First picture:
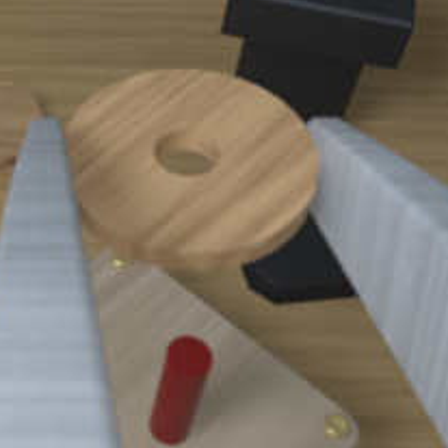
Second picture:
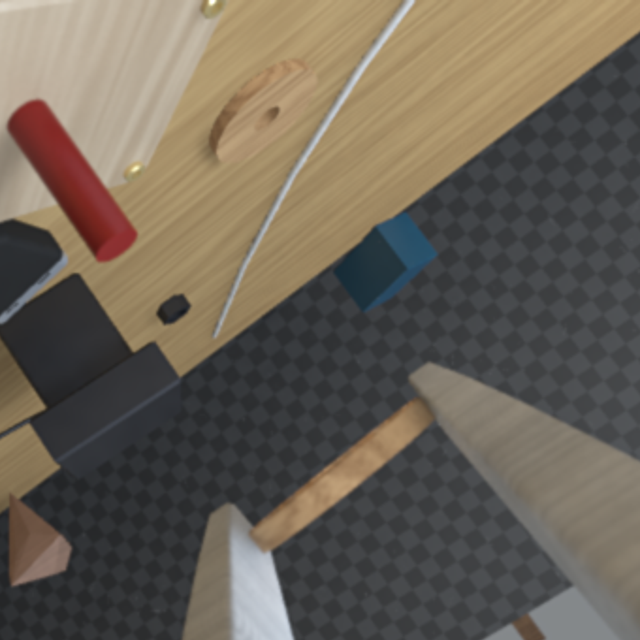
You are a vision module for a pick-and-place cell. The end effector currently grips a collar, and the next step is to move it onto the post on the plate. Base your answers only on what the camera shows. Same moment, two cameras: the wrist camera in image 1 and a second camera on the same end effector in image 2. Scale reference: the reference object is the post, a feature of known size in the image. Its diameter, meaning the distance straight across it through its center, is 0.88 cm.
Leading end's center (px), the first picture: (185, 172)
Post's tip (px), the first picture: (189, 356)
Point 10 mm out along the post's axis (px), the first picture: (197, 328)
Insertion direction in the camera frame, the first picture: [0.00, 0.67, 0.74]
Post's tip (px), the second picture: (117, 246)
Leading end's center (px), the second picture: (331, 465)
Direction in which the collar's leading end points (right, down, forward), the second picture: [-0.62, -0.77, 0.10]
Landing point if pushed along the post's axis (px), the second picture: (154, 215)
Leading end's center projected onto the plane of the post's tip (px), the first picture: (144, 355)
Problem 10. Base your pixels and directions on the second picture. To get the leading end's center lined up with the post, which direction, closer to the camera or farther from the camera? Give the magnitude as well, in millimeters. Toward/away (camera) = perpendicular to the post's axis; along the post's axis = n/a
Farther, 1.0 mm
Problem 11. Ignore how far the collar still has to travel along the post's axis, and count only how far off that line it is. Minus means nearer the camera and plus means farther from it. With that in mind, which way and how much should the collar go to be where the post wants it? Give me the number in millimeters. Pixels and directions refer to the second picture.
+1.0 mm
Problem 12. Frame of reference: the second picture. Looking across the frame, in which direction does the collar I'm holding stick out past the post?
To the right.
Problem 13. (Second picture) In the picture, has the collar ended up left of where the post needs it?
No
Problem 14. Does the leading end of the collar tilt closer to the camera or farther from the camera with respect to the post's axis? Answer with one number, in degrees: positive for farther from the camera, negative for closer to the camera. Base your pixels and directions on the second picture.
-1
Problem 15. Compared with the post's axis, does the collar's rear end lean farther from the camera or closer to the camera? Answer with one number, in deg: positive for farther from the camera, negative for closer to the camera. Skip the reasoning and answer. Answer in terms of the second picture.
1
